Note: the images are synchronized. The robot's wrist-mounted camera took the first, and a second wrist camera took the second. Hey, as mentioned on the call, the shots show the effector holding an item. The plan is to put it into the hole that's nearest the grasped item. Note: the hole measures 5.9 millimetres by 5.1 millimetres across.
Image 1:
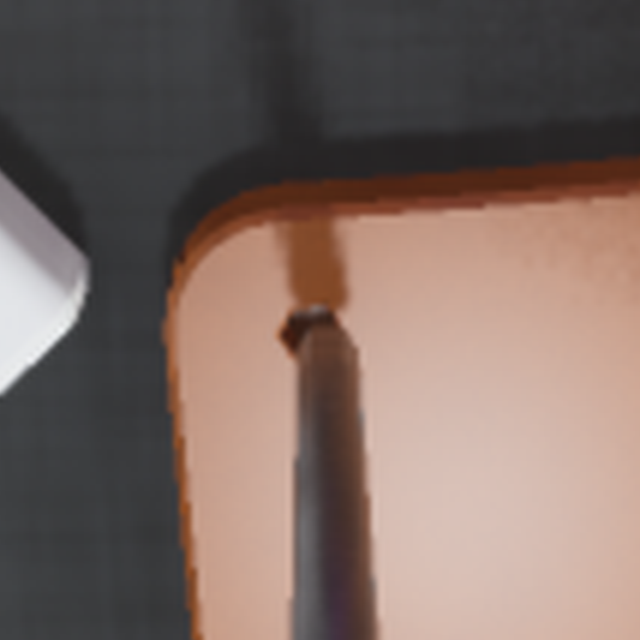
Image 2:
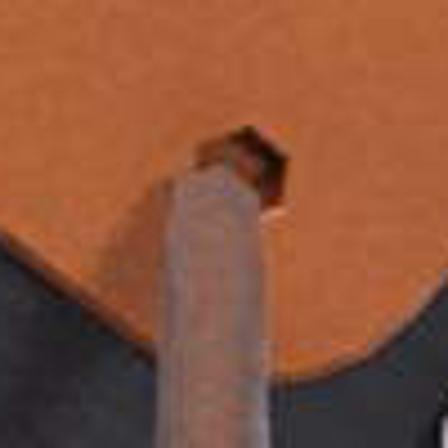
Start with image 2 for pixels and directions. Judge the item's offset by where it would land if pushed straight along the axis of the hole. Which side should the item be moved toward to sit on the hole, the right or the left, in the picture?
right
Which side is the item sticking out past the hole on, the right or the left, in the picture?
left
